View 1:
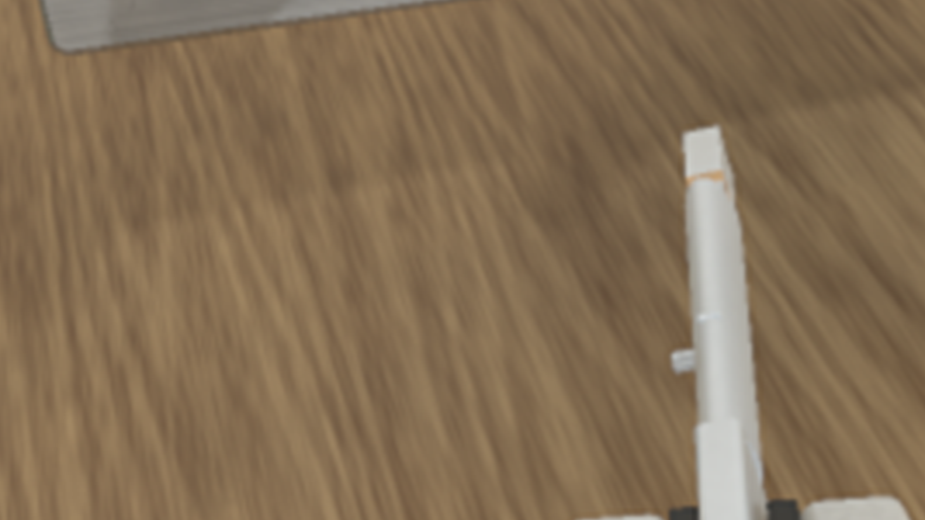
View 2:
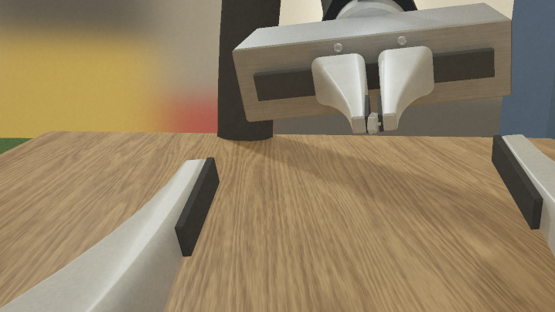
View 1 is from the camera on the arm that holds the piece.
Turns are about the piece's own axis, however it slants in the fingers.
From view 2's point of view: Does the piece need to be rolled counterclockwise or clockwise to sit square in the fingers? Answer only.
Counterclockwise
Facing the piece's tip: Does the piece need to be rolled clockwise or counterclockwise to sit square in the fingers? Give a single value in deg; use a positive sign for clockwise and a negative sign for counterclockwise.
-9.5
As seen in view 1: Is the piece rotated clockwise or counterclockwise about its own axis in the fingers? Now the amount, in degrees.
9.5° counterclockwise
